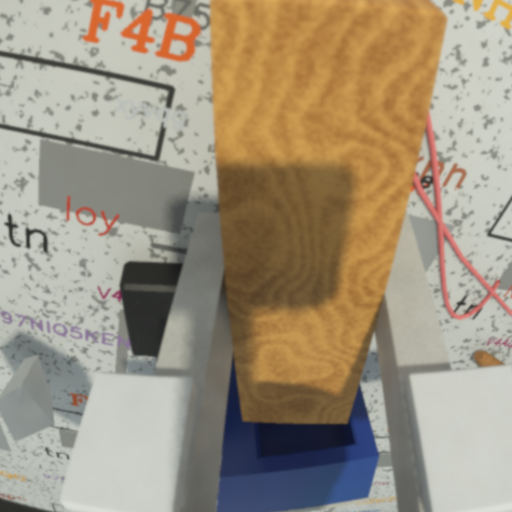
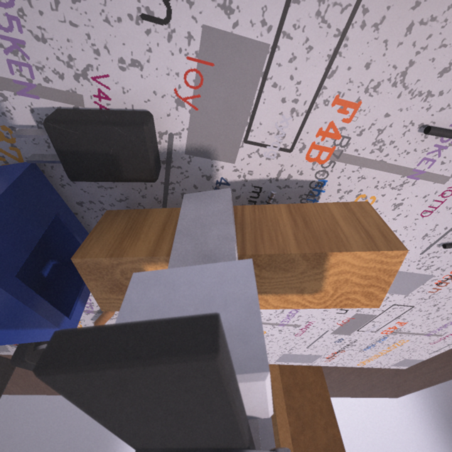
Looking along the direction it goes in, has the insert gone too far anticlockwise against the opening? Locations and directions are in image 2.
No
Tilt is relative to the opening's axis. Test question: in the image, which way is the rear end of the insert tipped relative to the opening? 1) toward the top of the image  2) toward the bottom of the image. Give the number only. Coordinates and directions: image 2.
2
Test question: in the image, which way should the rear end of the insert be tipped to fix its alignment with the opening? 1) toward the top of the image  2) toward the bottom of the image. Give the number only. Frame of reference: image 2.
1
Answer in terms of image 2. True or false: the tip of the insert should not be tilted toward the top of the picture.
True
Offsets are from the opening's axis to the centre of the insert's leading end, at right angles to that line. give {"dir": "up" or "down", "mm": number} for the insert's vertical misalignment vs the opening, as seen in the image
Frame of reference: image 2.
{"dir": "up", "mm": 0.9}
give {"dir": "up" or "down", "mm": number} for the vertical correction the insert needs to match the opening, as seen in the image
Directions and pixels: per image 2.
{"dir": "down", "mm": 0.9}
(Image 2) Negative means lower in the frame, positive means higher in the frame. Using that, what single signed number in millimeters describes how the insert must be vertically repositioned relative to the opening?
-0.9 mm
